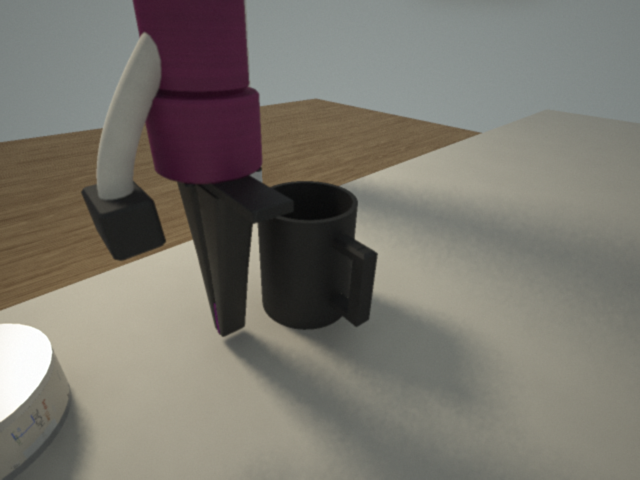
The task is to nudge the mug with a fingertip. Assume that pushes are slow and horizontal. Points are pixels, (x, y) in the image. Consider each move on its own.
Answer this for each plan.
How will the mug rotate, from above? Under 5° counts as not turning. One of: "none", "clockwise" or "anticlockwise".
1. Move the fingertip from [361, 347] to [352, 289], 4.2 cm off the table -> anticlockwise
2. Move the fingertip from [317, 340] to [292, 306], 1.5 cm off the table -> clockwise
